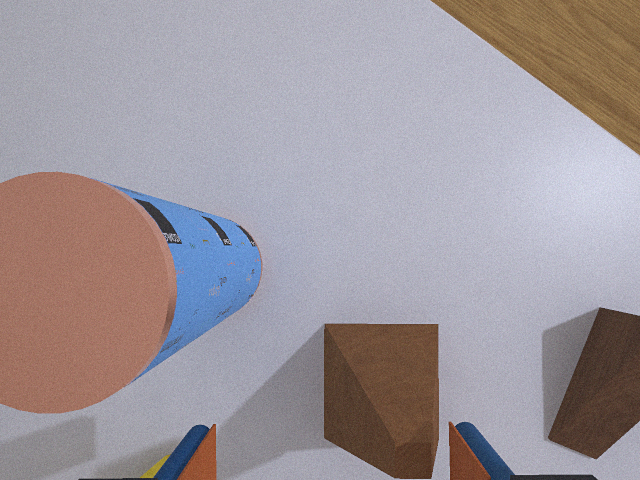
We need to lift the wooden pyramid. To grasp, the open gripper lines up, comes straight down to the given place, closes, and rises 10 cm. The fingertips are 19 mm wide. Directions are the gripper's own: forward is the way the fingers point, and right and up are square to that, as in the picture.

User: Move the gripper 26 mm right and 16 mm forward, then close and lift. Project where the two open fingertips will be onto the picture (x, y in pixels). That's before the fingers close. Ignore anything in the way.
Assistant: (298, 430) and (508, 428)

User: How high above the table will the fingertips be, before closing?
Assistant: 65 mm

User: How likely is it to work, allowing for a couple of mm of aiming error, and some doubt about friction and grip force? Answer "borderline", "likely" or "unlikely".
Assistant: likely
